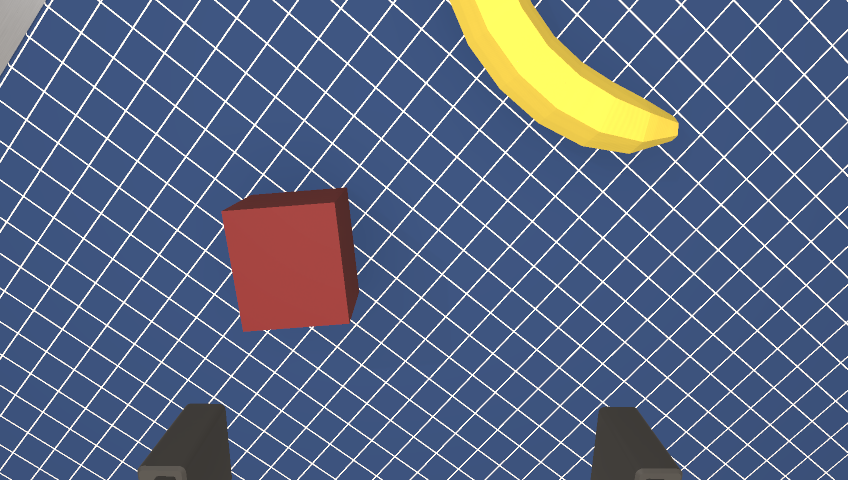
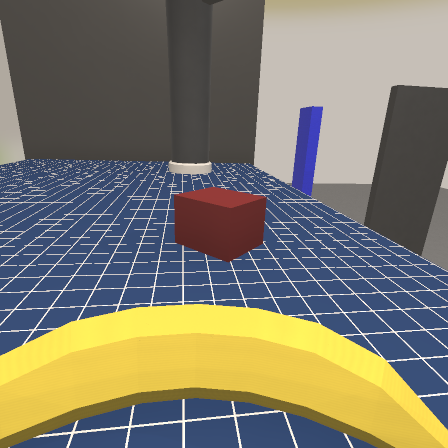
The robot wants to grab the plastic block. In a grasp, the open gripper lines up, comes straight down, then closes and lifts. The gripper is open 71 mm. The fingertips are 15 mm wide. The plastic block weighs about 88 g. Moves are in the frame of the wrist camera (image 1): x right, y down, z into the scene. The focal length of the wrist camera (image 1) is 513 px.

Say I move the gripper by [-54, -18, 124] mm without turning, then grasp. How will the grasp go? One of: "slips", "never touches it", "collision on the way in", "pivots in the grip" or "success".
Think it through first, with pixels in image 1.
Open fingertips: [212, 288] and [376, 289]
Their height above the table: 35 mm
Way in: clear.
The fingers overlap it by 4 mm from their tips.
Width at the pads: 47 mm
Once gripped, the pads press on it about 5° from head-on.
Weight: about 88 g
Center of mass: [297, 255], 11 mm horizontally from the middle of where it's gripped
The pads can hold that.
Answer: success
